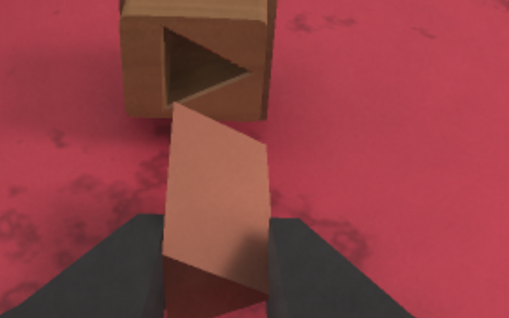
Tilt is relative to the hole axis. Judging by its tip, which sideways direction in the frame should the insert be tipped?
Right
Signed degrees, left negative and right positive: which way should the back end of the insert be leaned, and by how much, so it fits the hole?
-2°
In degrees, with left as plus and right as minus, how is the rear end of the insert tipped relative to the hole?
-2°
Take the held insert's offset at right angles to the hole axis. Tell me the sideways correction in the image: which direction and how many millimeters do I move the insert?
Left, 4.7 mm
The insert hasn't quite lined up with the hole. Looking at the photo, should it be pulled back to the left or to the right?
It should be pulled back to the left.
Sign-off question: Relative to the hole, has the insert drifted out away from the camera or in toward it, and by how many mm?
Out away from the camera, 3.0 mm
